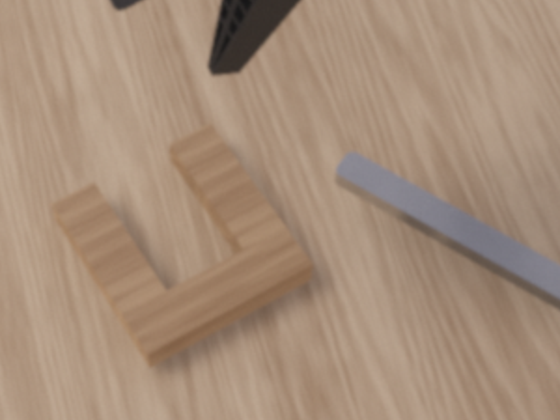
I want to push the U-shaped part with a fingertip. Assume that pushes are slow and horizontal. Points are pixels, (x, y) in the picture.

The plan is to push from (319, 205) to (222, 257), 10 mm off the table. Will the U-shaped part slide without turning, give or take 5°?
No
